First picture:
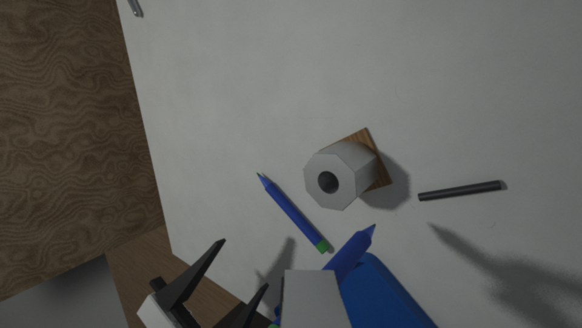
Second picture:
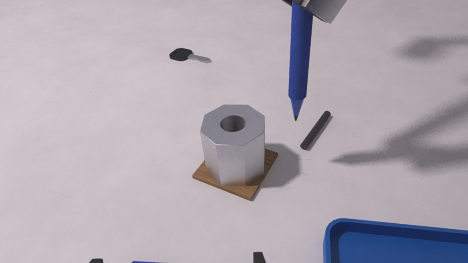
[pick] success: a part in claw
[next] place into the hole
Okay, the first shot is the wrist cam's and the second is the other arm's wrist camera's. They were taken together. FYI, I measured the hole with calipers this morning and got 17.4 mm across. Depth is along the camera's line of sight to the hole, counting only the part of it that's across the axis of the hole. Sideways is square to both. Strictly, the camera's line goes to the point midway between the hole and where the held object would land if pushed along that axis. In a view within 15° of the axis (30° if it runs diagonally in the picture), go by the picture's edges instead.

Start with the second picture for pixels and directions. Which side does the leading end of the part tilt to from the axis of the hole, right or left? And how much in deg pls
Right, 1°

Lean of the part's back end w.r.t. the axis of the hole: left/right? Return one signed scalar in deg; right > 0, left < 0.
-1

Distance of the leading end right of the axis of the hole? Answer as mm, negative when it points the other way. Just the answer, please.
42

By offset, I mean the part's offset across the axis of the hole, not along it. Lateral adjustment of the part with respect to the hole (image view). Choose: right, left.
Left

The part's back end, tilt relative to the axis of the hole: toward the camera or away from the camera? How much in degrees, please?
Away, 1°
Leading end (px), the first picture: (375, 224)
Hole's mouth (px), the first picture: (328, 182)
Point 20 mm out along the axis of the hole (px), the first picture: (312, 192)
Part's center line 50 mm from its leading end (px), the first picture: (339, 266)
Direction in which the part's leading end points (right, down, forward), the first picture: [0.61, -0.26, 0.75]
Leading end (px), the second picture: (295, 120)
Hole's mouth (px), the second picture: (232, 123)
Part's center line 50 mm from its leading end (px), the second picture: (300, 52)
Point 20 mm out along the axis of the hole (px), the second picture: (231, 99)
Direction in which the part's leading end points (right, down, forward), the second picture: [0.07, 0.76, 0.65]
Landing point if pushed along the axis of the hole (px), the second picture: (295, 120)
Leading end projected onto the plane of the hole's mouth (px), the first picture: (375, 224)
